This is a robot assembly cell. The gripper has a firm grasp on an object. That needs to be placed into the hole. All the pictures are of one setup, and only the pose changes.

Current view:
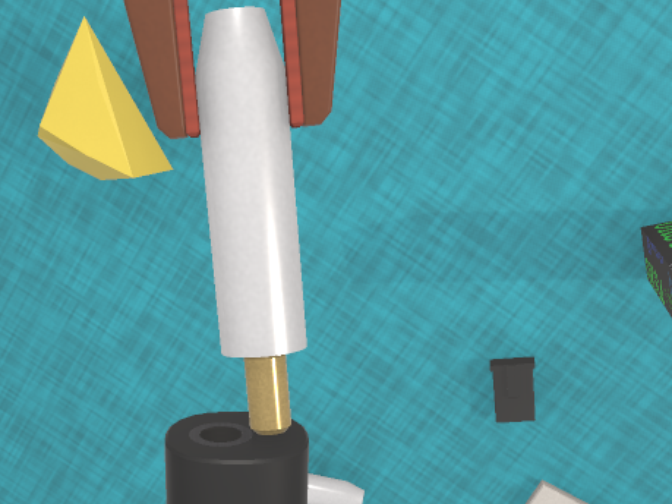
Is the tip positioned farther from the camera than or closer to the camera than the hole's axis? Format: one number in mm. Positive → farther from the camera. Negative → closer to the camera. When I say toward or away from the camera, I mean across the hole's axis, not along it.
0.0

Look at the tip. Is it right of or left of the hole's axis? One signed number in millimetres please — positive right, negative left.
6.7

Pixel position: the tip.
x=271, y=431

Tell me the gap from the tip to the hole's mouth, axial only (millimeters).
0.5 mm

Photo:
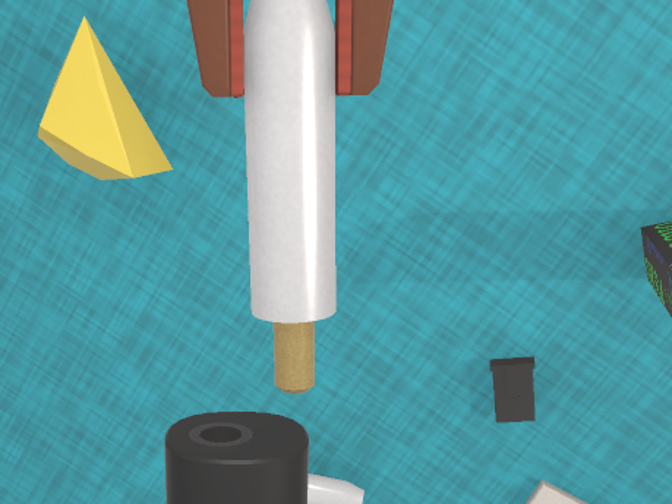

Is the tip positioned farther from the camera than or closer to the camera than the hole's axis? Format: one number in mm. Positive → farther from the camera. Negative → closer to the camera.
6.0

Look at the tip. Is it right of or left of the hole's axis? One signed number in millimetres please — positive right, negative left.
9.9

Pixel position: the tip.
x=295, y=388

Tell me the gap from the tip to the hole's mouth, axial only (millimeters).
4.4 mm

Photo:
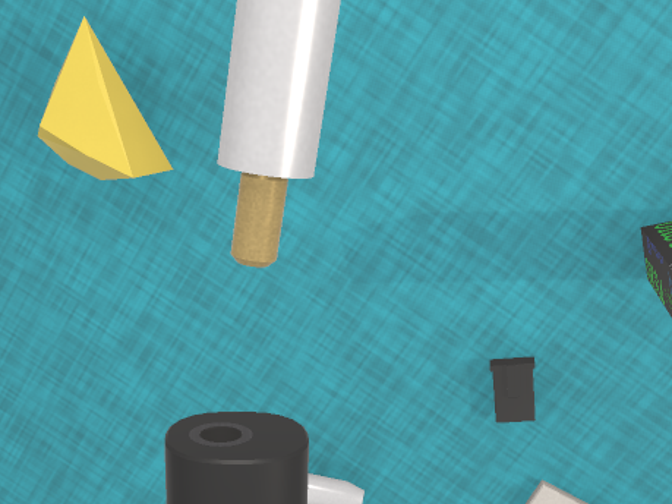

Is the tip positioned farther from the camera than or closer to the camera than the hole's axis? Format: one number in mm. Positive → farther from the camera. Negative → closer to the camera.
-6.4

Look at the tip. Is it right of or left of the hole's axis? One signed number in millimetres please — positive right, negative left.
4.0

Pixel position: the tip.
x=252, y=263

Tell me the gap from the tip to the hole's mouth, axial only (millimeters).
24.5 mm

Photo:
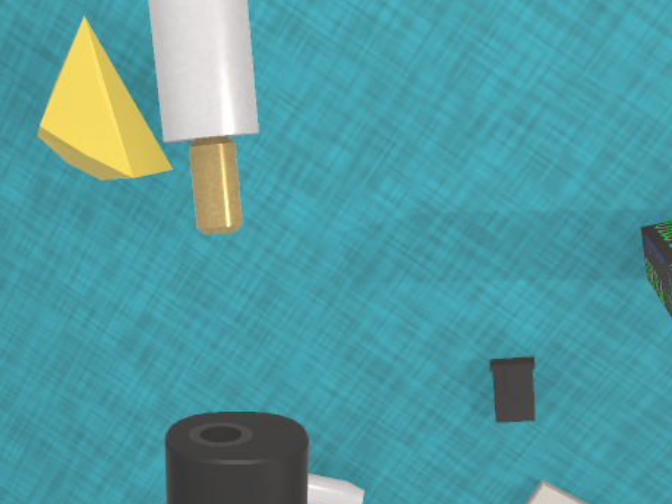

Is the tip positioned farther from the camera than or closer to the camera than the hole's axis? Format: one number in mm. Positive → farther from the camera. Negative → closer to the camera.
-4.4

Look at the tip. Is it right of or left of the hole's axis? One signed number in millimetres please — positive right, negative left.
0.1

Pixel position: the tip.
x=220, y=232

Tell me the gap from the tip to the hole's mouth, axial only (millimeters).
27.8 mm

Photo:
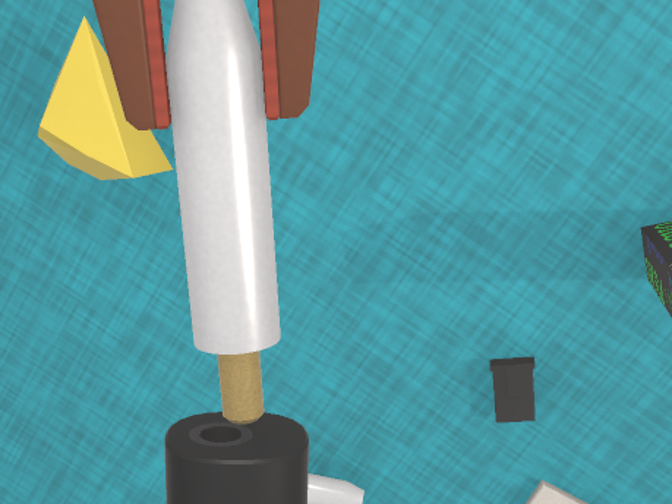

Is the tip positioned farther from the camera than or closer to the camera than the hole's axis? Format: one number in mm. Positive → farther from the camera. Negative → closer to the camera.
0.6

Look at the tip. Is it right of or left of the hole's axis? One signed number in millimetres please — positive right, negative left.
3.1

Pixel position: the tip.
x=243, y=418

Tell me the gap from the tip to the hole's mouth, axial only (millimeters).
2.0 mm

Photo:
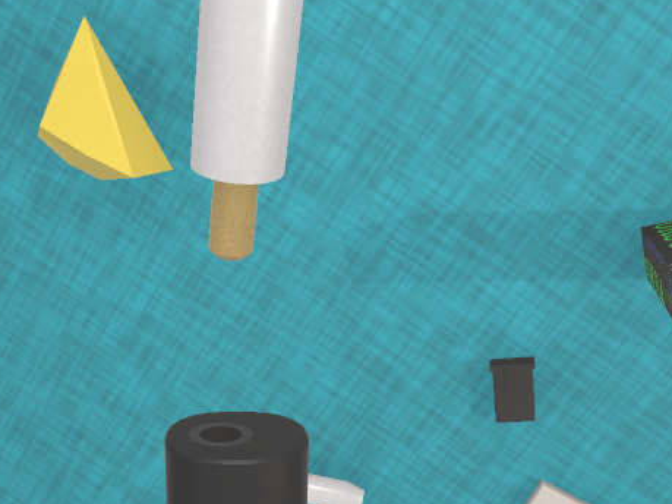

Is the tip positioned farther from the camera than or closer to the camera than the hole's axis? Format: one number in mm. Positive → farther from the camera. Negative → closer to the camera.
-0.6

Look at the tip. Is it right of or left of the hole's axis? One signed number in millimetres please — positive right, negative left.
1.3

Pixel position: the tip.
x=230, y=254

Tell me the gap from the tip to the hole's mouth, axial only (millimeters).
24.3 mm

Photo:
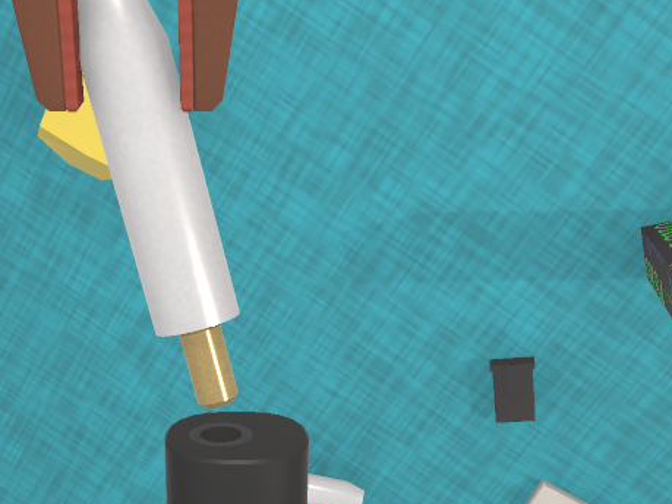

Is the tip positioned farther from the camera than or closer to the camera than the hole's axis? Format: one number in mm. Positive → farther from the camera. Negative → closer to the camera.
0.0

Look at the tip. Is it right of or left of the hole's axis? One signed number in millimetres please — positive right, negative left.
-0.1

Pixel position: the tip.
x=219, y=403

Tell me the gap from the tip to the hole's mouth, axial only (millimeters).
4.4 mm

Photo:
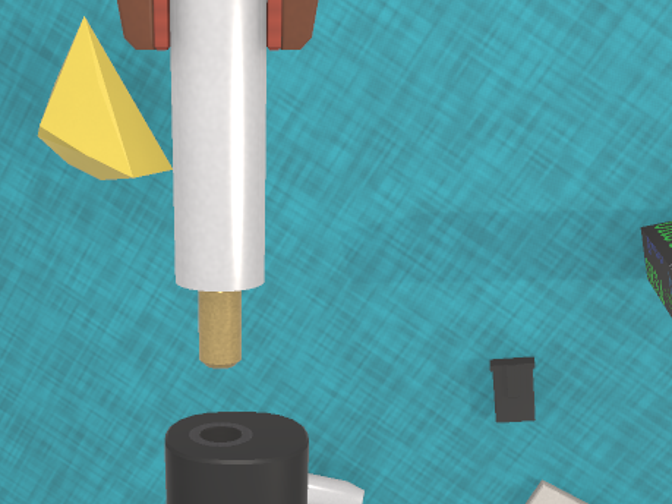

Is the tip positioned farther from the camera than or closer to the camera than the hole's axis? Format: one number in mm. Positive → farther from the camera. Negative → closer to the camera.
0.0

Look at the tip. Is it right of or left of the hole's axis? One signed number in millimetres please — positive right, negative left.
0.0

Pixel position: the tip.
x=220, y=364

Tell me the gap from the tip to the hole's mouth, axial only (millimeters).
9.8 mm
